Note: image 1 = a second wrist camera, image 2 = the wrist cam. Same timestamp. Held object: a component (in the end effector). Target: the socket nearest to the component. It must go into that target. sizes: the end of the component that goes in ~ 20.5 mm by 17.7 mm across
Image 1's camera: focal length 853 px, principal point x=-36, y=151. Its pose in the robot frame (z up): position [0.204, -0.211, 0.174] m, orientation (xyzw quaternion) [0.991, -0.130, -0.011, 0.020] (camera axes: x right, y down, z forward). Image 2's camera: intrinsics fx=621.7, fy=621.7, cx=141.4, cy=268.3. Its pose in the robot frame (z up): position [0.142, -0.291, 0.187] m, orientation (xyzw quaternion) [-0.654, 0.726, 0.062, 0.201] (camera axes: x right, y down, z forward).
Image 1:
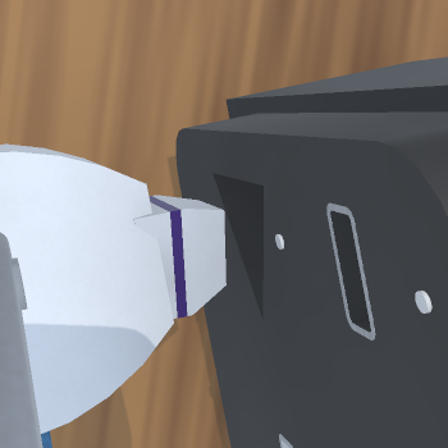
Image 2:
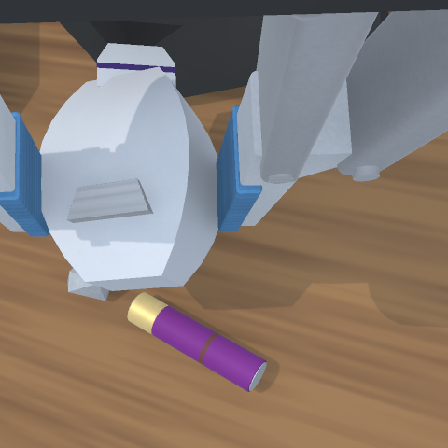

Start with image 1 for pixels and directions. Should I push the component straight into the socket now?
Yes. It's lined up and straight, so slide it straight in.
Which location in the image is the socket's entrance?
x=244, y=226
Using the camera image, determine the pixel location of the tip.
x=215, y=231
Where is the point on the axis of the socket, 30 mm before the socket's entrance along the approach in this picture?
x=48, y=265
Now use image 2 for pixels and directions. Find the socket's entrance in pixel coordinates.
x=131, y=37
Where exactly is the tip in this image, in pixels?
x=133, y=53
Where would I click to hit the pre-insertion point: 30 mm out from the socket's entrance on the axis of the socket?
x=132, y=142
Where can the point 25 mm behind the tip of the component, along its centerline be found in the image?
x=134, y=140
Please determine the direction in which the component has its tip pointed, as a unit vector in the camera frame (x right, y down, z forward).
[-0.01, -0.98, 0.19]
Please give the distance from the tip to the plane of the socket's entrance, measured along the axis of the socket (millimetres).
4
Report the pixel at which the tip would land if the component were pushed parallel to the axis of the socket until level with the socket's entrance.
x=133, y=39
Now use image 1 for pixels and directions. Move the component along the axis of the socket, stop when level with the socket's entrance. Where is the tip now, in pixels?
x=243, y=226
